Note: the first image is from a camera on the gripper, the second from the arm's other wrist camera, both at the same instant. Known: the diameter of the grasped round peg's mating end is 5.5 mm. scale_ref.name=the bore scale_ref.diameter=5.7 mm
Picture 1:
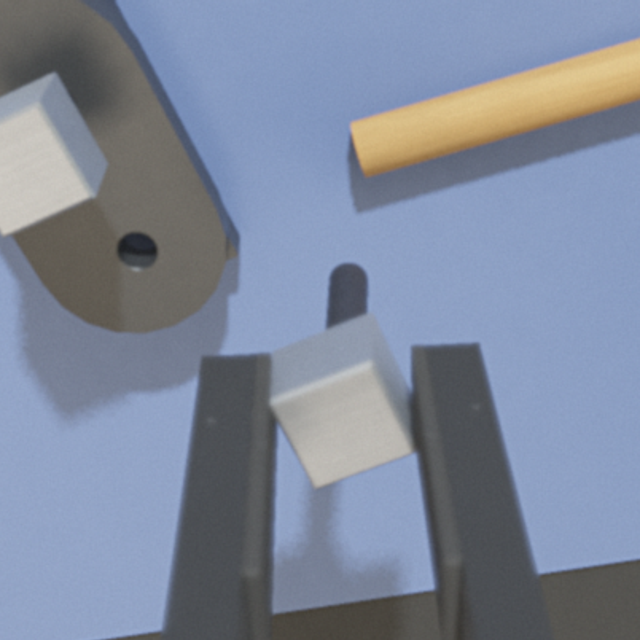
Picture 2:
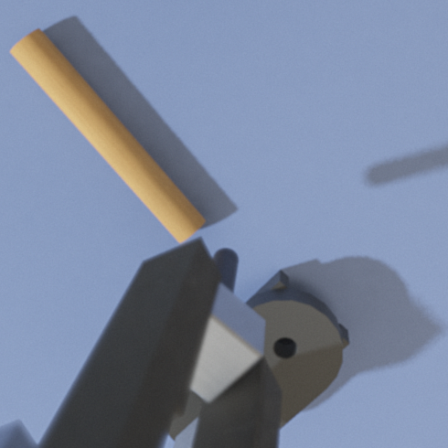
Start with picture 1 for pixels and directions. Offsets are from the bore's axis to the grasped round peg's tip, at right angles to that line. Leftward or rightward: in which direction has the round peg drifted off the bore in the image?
Rightward
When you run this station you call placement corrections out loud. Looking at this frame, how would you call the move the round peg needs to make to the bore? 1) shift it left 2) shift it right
1
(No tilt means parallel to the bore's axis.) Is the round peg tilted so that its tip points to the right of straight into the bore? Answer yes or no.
yes
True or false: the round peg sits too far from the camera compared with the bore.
False
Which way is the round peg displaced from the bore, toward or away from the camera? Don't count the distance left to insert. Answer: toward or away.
toward
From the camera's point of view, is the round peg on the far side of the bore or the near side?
The near side
